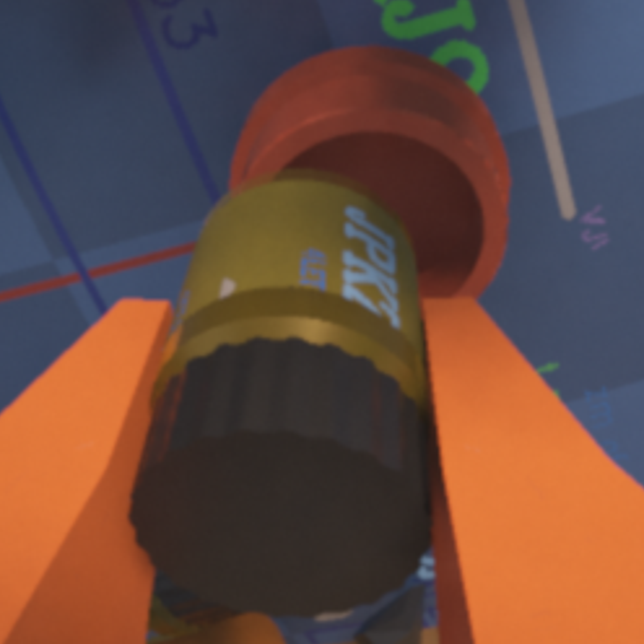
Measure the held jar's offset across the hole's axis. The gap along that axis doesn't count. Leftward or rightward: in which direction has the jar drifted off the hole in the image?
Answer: Leftward

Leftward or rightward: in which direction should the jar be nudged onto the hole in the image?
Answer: Rightward

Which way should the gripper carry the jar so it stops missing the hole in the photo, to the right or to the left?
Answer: It should carry it to the right.
